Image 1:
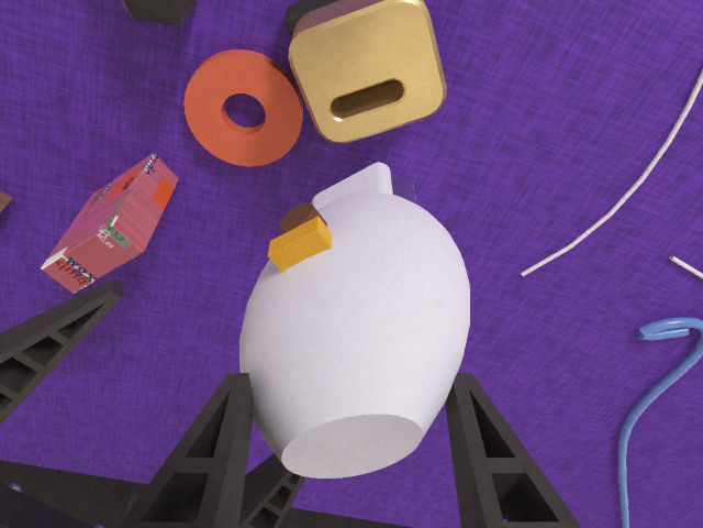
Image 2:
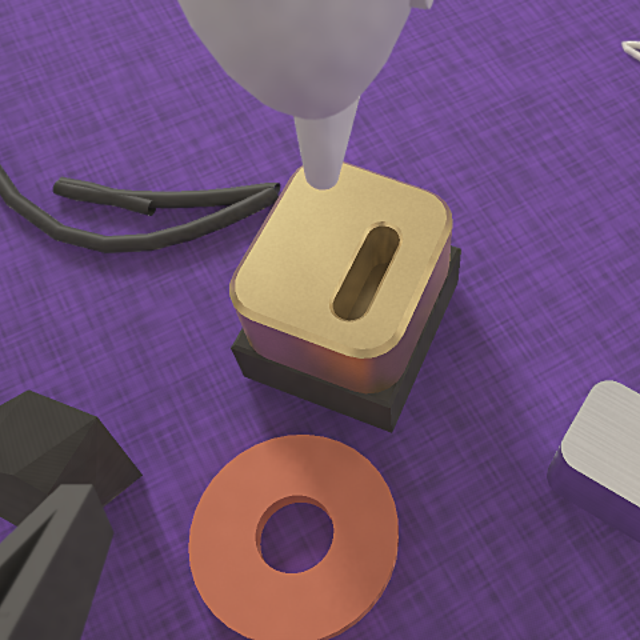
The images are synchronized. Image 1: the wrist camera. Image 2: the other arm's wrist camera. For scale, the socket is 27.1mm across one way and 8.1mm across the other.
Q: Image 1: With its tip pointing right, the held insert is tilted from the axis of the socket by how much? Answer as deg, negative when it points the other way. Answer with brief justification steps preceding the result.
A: Tip at [350, 185]
50 mm back along its center line: [350, 314]
If it were straight, that would be at [350, 314]
The difference has a component of 0.0 px left
At about 4.9 px/mm, that's 0.0 / 4.9 = 0.0 mm
Its rear end leans asin(0.0 / 50) = 0° that way
Answer: 0

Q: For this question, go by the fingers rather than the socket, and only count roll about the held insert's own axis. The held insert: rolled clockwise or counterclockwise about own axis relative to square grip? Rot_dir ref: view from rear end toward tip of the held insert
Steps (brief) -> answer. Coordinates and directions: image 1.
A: Across its tip, its midline runs from [315, 203] to [386, 166]
Square in the fingers, that would run from [308, 185] to [391, 185]
So it's rolled about 31° counterclockwise
Answer: counterclockwise

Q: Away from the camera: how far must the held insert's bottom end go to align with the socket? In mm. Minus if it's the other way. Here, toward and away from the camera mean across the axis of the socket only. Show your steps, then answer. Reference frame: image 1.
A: Image 1: tip at [350, 185], socket at [366, 100]
Image 2: tip at [334, 135], socket at [366, 270]
Let g be the gap along the axis, d the offset away from image 1's camera, and s the offset to the right in image 1
s ≈ -6.0 mm
In image 1 it looks 22.1 mm out along the axis: 0.38 g + 0.92 d + 0.04 s = 22.1
In image 2 it looks 23.4 mm out along the axis: 0.51 g - 0.61 d + 0.61 s = 23.4
Solving: g = 55.0 mm, d = 1.6 mm
Answer: -1.6

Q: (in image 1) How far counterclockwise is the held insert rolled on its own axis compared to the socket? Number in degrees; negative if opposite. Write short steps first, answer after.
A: Across its tip, its midline runs from [315, 203] to [386, 166]
Matched to the socket, that would run from [311, 197] to [389, 174]
So it's rolled about 13° counterclockwise
Answer: +13

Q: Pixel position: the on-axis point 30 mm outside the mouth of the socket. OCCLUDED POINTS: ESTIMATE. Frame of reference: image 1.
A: [369, 139]

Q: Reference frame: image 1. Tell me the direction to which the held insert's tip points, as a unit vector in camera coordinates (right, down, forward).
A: [0.00, -0.64, 0.77]

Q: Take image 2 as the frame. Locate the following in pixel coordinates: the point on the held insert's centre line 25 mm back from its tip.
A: [319, 21]

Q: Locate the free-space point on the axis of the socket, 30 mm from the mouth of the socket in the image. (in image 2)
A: [359, 194]

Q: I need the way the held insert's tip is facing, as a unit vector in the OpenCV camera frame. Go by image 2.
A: [-0.05, 0.45, 0.89]

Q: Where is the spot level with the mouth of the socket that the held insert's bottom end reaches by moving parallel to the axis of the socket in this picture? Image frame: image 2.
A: [354, 290]

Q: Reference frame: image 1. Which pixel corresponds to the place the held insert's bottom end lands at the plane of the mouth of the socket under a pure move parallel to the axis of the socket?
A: [350, 104]

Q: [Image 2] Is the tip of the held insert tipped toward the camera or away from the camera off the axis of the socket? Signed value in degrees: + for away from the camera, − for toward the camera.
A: 0

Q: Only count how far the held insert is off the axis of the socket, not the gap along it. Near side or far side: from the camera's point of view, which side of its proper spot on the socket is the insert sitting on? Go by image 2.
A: Near side

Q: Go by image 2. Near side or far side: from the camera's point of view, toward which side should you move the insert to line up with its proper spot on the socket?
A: Far side
